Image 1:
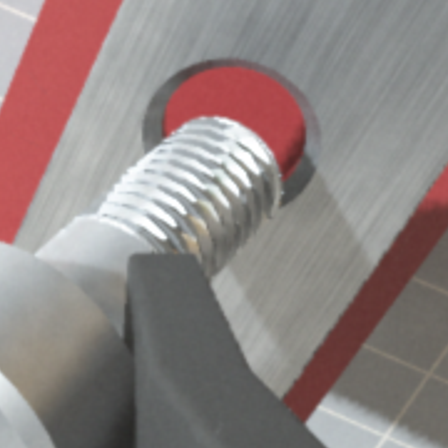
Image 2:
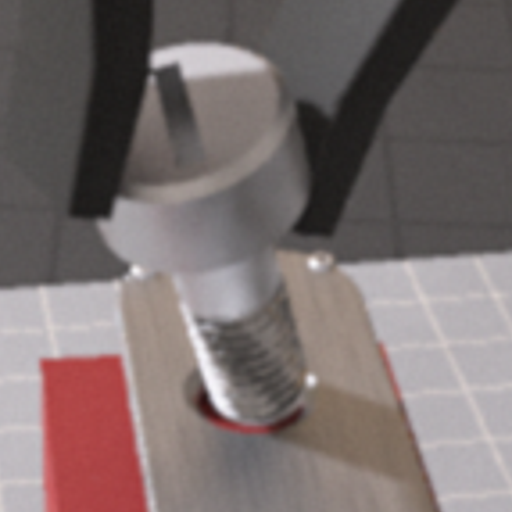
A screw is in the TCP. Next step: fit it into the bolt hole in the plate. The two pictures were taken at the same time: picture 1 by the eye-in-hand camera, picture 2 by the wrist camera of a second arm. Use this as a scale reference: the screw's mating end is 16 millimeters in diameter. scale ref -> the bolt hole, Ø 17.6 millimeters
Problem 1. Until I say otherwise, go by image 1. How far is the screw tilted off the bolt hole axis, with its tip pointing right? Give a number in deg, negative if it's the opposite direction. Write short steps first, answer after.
Tip at (225,172)
30 mm back along its center line: (88,302)
If it were straight, that would be at (174,309)
The difference has a component of 83.9 px left
At about 9.48 px/mm, that's 83.9 / 9.48 = 8.9 mm
Its back end leans asin(8.9 / 30) = 17° that way, so its tip points right
Answer: +17

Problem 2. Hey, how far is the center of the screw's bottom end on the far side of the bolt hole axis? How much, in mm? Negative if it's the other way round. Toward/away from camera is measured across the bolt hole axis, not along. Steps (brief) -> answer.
Image 1: tip at (225,172), bolt hole at (229,141)
Image 2: tip at (261,388), bolt hole at (250,391)
Let g be the gap along the axis, d the offset away from image 1's camera, and s the offset to the right in image 1
s ≈ 0.9 mm
In image 1 it looks 3.7 mm out along the axis: 0.48 g + 0.88 d = 3.7
In image 2 it looks 0.6 mm out along the axis: 0.8 g - 0.57 d + 0.19 s = 0.6
Solving: g = 2.5 mm, d = 2.8 mm
Answer: +2.8

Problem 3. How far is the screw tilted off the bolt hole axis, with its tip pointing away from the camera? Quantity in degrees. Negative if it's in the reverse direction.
-8
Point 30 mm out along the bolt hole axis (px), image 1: (179,273)
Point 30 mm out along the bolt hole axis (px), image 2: (260,230)
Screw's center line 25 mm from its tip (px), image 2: (229,280)
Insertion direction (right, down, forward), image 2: [-0.05, 0.76, 0.65]
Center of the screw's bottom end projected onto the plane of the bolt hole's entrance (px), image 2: (261,400)
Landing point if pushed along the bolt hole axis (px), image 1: (229,162)

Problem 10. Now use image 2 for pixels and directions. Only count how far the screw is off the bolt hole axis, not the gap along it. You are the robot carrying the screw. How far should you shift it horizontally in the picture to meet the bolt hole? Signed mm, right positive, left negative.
-1.7 mm

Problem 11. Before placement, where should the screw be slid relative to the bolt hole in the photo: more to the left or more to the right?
It should be slid more to the left.
